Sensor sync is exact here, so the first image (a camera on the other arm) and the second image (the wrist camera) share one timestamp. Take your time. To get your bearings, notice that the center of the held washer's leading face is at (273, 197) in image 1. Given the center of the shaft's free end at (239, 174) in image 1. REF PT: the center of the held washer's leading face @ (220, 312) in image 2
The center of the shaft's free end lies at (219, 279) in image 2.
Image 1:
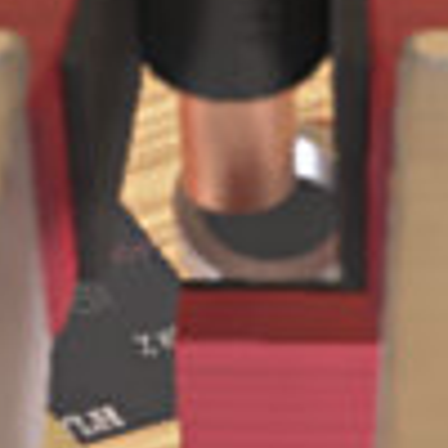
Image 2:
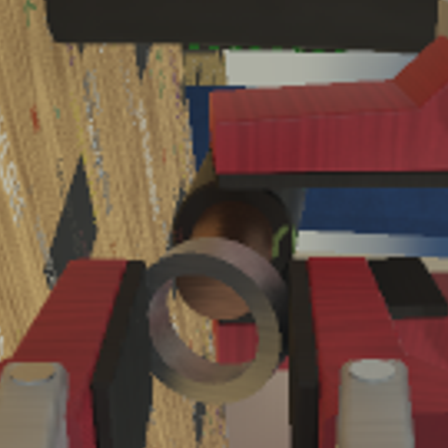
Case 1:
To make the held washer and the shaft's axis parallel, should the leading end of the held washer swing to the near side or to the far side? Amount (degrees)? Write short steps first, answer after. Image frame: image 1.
Leading end at (273, 197)
10 mm back along its center line: (274, 243)
If it were straight, that would be at (274, 261)
The difference has a component of 16.1 px to the far side
At about 6.11 px/mm, that's 16.1 / 6.11 = 2.6 mm
Its tail end leans asin(2.6 / 10) = 15° that way, so its leading end points to the near side
=> far side, 15°
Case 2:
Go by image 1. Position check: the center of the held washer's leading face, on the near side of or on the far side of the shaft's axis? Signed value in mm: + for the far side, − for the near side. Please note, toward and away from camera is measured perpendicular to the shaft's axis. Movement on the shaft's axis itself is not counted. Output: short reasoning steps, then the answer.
Image 1: leading end at (273, 197), shaft at (239, 174)
Image 2: leading end at (220, 312), shaft at (219, 279)
Let g be the gap along the axis, d the offset away from image 1's camera, and s the offset to the right in image 1
s ≈ 3.6 mm
In image 1 it looks 2.7 mm out along the axis: 0.75 g - 0.67 d + 0.01 s = 2.7
In image 2 it looks 1.6 mm across the axis (right is positive): -0.96 d + 0.27 s = 1.6
Solving: g = 3.0 mm, d = -0.7 mm
=> -0.7
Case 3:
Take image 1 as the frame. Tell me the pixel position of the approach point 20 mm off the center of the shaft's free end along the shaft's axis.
(243, 299)
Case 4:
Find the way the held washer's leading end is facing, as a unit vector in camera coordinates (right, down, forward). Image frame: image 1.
[0.00, -0.65, -0.76]
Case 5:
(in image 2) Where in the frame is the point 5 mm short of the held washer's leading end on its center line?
(206, 325)
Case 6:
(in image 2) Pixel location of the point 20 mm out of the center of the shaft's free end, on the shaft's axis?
(199, 339)
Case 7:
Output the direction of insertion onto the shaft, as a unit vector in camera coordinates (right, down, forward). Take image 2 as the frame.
[0.08, -0.40, 0.91]
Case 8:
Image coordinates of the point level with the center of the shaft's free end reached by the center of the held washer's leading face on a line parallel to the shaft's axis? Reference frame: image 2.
(223, 303)
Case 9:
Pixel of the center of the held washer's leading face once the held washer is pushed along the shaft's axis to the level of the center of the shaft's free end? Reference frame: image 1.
(272, 177)
